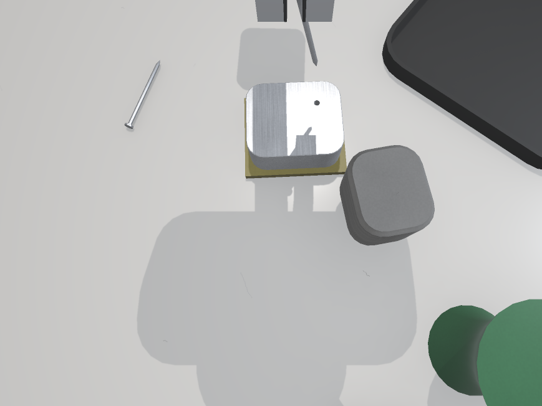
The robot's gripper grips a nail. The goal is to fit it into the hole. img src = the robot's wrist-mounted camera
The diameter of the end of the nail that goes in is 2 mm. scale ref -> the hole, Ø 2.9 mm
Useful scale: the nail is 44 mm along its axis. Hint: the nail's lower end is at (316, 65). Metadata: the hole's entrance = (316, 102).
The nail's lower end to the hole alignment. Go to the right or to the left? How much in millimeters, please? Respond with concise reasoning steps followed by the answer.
Leading end at (316, 65), hole at (316, 102)
Gap along the axis ≈ 29.7 mm
Pushed straight in, it lands at (312, 104)
Its miss has a component of 3.9 px to the left
Scale that way ≈ 2.04 px/mm
Offset = 3.9 / 2.04 = 1.9 mm
So: Right, 1.9 mm
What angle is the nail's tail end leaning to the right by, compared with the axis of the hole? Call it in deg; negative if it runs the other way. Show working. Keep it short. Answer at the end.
Leading end at (316, 65)
30 mm back along its center line: (301, 7)
If it were straight, that would be at (322, 6)
The difference has a component of 20.2 px to the left
At about 3.08 px/mm, that's 20.2 / 3.08 = 6.6 mm
Its tail end leans asin(6.6 / 30) = 13° that way, so its leading end points to the right
So: -13
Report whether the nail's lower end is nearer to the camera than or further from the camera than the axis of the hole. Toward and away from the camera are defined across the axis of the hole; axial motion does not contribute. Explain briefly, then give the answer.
Leading end at (316, 65), hole at (316, 102)
Gap along the axis ≈ 29.7 mm
Pushed straight in, it lands at (312, 104)
Its miss has a component of 2.2 px nearer to the camera
Scale that way ≈ 1.82 px/mm
Offset = 2.2 / 1.82 = 1.2 mm
So: Nearer
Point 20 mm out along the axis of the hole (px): (319, 78)
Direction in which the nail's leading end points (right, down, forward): [0.22, 0.24, 0.95]
